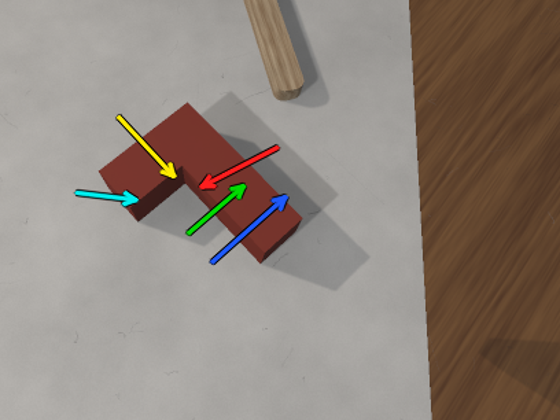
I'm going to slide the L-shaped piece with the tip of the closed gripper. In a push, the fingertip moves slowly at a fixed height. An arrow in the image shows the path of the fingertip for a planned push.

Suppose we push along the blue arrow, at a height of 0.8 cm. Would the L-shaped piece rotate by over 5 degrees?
Yes
